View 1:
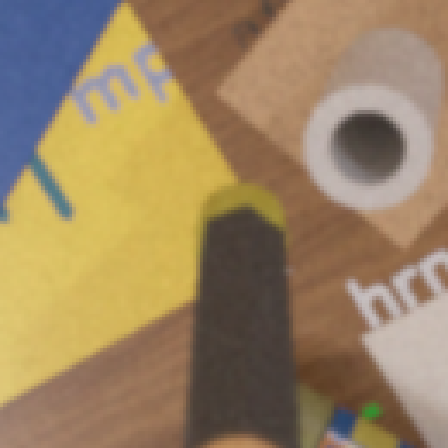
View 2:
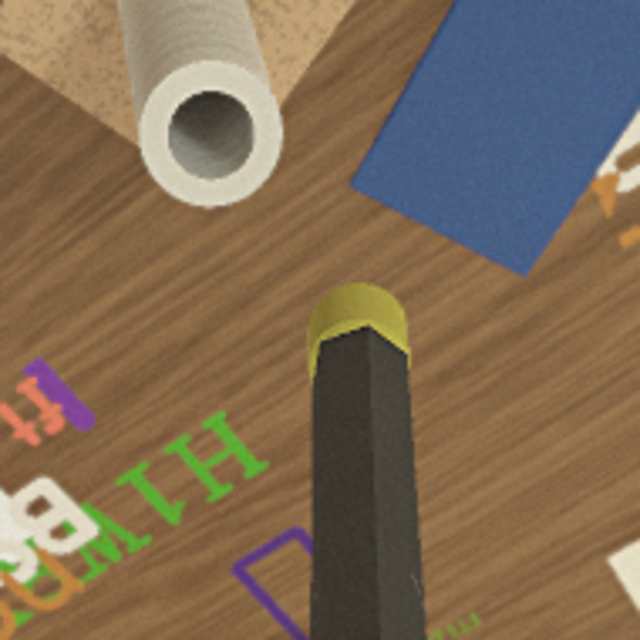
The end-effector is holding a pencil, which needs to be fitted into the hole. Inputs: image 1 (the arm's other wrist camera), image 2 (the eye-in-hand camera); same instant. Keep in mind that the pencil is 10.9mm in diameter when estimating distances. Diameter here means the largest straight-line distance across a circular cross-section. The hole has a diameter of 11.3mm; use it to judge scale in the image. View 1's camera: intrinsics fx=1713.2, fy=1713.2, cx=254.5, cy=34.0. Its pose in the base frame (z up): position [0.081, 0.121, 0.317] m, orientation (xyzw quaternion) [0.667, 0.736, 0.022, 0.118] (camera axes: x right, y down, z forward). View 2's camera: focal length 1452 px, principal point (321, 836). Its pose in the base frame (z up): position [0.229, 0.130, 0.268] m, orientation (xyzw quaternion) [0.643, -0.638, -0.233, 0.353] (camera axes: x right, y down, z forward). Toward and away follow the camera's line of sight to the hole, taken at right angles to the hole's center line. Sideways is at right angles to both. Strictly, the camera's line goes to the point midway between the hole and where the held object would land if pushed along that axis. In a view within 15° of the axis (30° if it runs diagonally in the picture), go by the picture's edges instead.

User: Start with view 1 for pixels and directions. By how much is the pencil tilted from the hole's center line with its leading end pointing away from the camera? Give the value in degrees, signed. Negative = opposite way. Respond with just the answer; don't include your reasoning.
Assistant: 3
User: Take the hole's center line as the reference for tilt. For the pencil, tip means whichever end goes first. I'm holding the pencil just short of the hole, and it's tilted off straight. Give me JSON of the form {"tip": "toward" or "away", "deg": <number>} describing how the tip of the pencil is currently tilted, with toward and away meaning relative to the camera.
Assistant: {"tip": "away", "deg": 3}
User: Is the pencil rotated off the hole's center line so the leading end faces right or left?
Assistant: left
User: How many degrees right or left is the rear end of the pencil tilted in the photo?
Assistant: 8° right.
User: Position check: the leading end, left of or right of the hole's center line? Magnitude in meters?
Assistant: 0.012 m left
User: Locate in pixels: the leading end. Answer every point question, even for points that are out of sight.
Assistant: (241, 223)
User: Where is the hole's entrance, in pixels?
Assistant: (367, 147)
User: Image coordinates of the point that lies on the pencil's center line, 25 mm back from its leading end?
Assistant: (240, 294)
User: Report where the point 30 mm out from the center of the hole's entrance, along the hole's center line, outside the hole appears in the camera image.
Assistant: (349, 207)
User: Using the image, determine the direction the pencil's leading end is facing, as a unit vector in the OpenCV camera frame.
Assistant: [-0.01, -0.19, 0.98]
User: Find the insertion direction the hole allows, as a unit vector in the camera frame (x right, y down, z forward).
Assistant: [0.14, -0.19, 0.97]
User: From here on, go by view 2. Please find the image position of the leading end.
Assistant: (357, 324)
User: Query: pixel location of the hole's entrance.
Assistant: (211, 136)
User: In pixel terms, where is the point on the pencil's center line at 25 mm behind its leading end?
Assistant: (361, 457)
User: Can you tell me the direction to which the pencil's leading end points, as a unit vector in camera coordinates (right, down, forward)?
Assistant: [0.00, -0.76, 0.65]
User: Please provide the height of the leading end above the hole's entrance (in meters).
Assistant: 0.045
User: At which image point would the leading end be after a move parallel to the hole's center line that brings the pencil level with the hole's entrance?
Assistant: (300, 144)
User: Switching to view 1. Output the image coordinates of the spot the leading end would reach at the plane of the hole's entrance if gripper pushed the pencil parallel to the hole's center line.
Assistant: (287, 132)
